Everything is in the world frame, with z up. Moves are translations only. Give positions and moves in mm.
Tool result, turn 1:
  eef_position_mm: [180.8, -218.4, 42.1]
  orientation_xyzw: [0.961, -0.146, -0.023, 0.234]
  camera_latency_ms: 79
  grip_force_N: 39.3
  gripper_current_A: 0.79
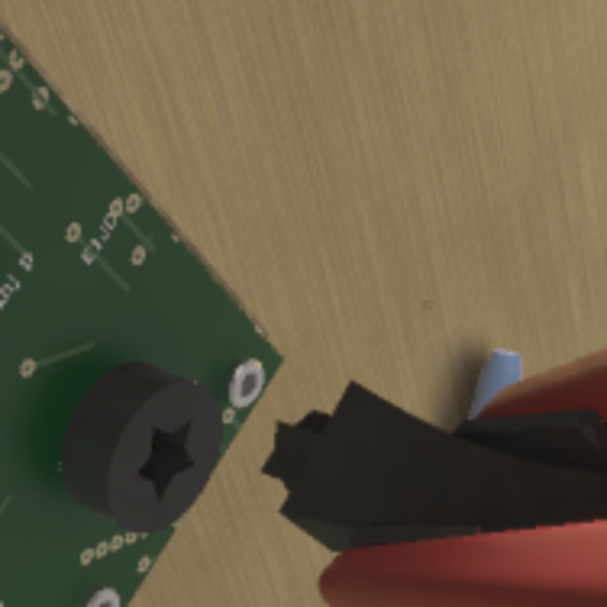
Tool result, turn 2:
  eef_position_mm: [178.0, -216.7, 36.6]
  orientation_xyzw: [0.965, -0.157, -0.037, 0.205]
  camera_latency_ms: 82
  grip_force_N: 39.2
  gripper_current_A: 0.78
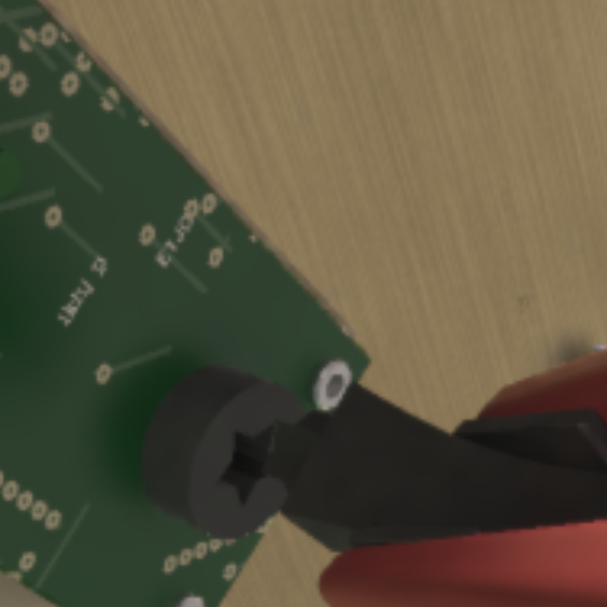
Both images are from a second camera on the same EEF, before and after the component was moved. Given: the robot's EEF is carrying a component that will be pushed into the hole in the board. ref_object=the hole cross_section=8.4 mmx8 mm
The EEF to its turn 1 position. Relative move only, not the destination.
[2.8, -1.7, 5.5]

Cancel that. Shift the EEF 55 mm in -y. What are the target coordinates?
[178.0, -271.7, 36.6]
